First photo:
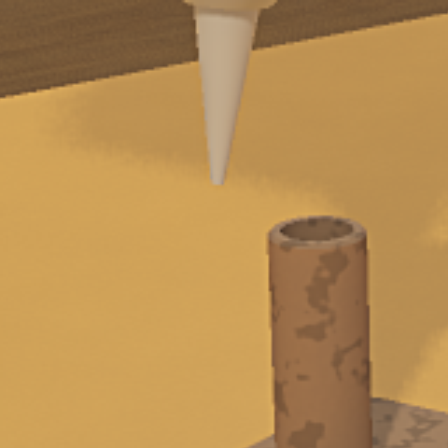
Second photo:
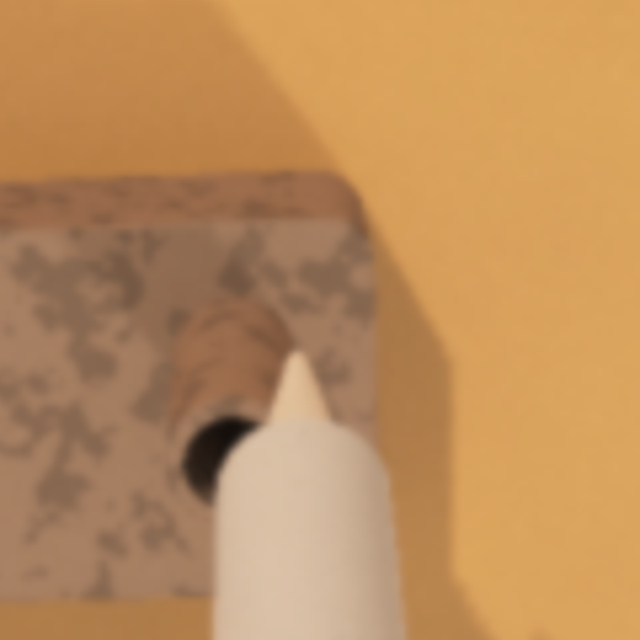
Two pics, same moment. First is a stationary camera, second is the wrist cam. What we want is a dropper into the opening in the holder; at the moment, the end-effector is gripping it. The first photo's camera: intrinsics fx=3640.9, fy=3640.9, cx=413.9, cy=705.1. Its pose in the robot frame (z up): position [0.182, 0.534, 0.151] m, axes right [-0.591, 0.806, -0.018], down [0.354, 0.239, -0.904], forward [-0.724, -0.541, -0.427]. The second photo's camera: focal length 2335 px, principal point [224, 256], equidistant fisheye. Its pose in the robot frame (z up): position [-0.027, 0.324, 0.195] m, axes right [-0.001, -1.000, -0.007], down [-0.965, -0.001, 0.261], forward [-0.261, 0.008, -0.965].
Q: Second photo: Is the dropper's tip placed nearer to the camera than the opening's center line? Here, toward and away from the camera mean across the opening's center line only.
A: yes

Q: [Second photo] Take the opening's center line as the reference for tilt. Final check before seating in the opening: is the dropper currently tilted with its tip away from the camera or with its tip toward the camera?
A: It is tilted with its tip 8° toward the camera.

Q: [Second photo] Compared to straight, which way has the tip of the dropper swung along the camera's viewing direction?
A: Toward the camera

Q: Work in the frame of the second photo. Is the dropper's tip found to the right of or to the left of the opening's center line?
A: right

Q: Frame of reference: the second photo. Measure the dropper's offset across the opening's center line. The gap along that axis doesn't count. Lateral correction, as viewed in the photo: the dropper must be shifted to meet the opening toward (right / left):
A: Left
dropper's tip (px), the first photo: [217, 183]
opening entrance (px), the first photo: [317, 229]
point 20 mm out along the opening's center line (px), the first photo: [310, 26]
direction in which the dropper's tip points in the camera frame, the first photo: [-0.07, 0.95, 0.32]
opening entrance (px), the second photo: [233, 464]
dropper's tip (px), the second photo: [297, 360]
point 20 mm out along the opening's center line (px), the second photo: [232, 576]
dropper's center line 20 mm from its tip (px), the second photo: [304, 512]
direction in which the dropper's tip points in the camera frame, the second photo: [0.01, -0.40, 0.92]
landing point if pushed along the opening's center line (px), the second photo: [295, 332]
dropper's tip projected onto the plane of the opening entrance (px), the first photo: [220, 248]

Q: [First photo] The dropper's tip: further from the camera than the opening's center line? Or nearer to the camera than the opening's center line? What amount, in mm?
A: nearer, 4.8 mm

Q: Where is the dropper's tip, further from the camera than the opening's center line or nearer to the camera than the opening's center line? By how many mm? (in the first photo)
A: nearer, 4.8 mm

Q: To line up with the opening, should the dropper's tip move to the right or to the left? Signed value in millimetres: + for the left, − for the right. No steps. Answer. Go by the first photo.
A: -9.3

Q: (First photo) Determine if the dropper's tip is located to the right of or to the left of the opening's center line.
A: left
